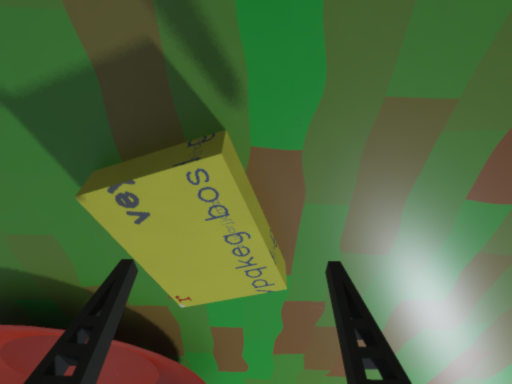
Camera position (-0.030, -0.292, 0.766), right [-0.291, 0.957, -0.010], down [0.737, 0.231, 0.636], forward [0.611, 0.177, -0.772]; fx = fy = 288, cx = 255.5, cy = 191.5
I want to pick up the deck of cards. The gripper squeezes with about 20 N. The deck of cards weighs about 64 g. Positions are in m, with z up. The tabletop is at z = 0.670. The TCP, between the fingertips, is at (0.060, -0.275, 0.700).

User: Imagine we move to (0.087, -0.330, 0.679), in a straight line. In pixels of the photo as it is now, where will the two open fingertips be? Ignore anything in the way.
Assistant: (25, 238) and (182, 239)

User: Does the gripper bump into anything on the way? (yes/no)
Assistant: yes

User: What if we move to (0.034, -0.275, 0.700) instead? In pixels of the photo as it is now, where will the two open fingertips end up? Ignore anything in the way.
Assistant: (138, 217) and (362, 219)

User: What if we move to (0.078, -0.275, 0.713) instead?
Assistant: (122, 321) and (312, 323)
